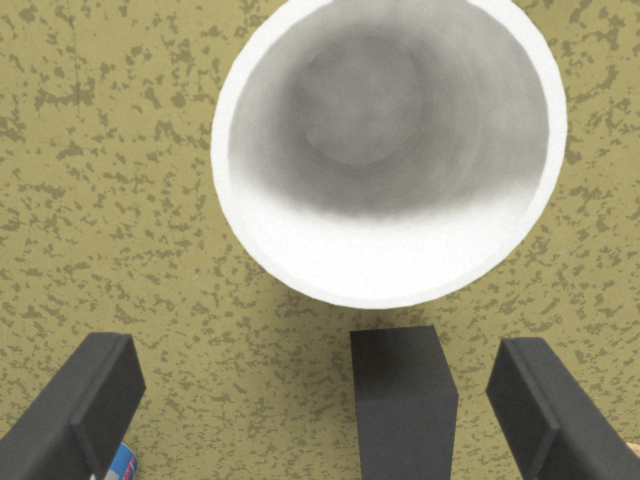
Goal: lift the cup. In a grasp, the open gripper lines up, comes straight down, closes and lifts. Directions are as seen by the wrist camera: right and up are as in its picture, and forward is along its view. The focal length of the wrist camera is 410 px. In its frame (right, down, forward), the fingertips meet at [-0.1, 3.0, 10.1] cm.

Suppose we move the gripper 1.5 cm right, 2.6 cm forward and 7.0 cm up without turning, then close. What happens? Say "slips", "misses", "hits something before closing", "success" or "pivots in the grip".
success
